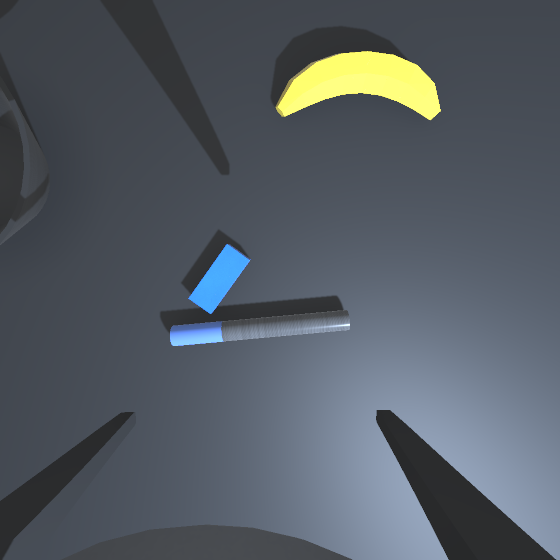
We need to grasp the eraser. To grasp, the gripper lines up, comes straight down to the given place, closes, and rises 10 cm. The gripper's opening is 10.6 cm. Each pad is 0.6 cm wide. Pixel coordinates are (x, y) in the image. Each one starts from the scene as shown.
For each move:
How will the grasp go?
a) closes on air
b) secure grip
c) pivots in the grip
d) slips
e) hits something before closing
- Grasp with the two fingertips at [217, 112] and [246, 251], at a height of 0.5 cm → e
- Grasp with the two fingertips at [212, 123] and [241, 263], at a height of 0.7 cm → e
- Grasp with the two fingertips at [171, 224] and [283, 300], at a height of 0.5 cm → b
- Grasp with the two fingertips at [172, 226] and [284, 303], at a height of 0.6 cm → b
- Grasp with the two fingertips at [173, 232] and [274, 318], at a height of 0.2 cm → e
